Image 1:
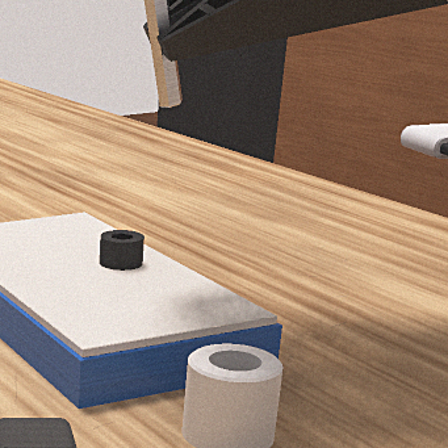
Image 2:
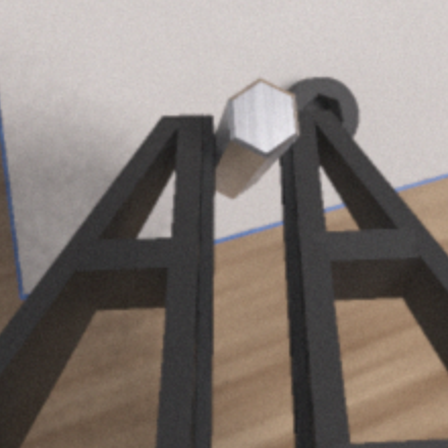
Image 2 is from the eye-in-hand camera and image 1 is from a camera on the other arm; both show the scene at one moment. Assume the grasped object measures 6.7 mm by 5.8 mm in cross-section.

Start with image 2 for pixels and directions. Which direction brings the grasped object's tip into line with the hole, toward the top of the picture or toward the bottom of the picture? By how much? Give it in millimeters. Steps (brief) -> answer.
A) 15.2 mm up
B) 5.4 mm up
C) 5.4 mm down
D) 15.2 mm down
Tip at x=230, y=170, hole at x=323, y=114
Gap along the axis ≈ 44.5 mm
Pushed straight in, it lands at x=202, y=146
Its miss has a component of 31.2 px toward the bottom of the picture
Scale that way ≈ 5.79 px/mm
Offset = 31.2 / 5.79 = 5.4 mm
=> B

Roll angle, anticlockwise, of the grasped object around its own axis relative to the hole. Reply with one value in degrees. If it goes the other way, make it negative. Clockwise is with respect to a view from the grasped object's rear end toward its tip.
-10

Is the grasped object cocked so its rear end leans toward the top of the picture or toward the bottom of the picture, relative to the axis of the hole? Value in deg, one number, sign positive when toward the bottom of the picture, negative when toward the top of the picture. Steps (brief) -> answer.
Tip at x=230, y=170
30 mm back along its center line: x=262, y=118
If it were straight, that would be at x=273, y=205
The difference has a component of 86.8 px toward the top of the picture
At about 12.91 px/mm, that's 86.8 / 12.91 = 6.7 mm
Its rear end leans asin(6.7 / 30) = 13° that way, so its tip points toward the bottom of the picture
=> -13

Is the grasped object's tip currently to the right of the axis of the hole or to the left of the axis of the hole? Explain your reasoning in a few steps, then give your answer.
Tip at x=230, y=170, hole at x=323, y=114
Gap along the axis ≈ 44.5 mm
Pushed straight in, it lands at x=202, y=146
Its miss has a component of 121.2 px to the left
Scale that way ≈ 5.41 px/mm
Offset = 121.2 / 5.41 = 22.4 mm
=> Left
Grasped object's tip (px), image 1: x=171, y=104
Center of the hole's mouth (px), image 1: x=122, y=236
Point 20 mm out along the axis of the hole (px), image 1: x=125, y=173
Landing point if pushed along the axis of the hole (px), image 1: x=160, y=256

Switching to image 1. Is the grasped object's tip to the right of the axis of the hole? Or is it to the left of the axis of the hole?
Right

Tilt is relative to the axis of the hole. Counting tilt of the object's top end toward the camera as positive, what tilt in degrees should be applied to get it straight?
-5°
